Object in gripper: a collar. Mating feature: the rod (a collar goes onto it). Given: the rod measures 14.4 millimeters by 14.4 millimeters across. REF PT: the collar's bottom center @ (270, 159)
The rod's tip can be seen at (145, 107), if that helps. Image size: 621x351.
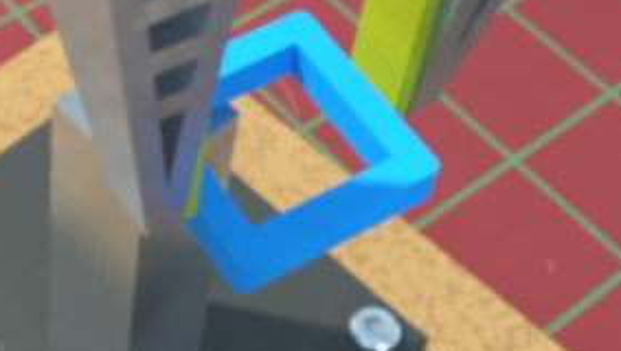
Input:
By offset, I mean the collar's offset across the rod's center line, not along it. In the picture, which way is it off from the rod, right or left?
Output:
right

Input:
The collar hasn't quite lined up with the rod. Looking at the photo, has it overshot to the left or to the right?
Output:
It has overshot to the right.

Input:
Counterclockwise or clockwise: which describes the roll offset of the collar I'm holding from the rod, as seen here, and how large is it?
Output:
Clockwise, 13°.

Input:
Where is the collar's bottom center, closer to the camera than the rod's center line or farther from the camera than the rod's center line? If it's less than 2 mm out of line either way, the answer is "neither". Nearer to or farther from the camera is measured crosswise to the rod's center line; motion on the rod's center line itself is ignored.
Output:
closer

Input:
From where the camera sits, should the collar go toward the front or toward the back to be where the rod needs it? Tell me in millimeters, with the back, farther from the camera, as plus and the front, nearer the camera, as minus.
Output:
+5 mm

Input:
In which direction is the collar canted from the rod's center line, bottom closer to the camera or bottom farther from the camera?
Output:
farther

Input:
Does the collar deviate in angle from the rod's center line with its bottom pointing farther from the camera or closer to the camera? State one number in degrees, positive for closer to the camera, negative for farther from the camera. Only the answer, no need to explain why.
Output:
-2
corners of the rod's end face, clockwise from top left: (51, 102), (147, 36), (240, 112), (144, 185)
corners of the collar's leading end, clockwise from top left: (114, 124), (298, 39), (433, 197), (238, 299)
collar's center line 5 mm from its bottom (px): (275, 132)
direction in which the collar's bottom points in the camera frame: [0.02, 0.67, 0.75]

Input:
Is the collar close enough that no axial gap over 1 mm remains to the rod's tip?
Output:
yes
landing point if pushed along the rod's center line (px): (269, 163)
